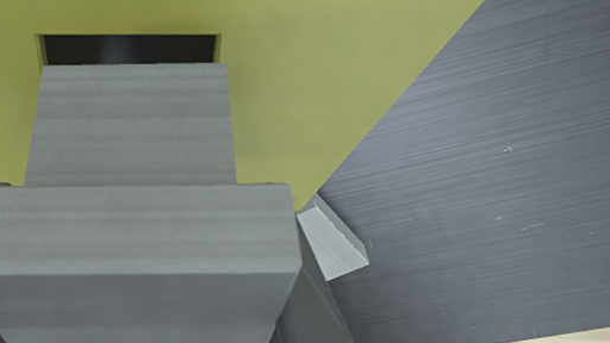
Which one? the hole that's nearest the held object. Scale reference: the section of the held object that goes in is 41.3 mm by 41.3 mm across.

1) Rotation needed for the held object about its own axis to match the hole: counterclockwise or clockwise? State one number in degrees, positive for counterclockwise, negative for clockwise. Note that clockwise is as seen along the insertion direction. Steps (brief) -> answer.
Across its leading end, its midline runs from (63, 117) to (216, 115)
Matched to the hole, that would run from (63, 116) to (216, 116)
So it's rolled about 1° counterclockwise
Answer: -1

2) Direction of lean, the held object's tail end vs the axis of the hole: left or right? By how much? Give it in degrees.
1° right

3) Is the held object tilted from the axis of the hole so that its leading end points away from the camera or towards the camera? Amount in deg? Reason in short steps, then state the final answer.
If it were straight, the held object would be seen about 40° from end-on
It's seen about 52° from end-on
Its tail end leans 52 - 40 = 12° away from the camera, so its leading end points towards the camera
Answer: 12° towards
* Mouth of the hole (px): (130, 106)
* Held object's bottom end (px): (139, 116)
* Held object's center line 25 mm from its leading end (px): (137, 202)
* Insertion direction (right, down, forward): [0.00, -0.67, 0.74]
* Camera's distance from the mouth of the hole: 15.2 cm
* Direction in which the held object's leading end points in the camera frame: [0.00, -0.81, 0.58]
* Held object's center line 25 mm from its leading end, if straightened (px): (136, 188)
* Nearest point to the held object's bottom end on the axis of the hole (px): (130, 118)
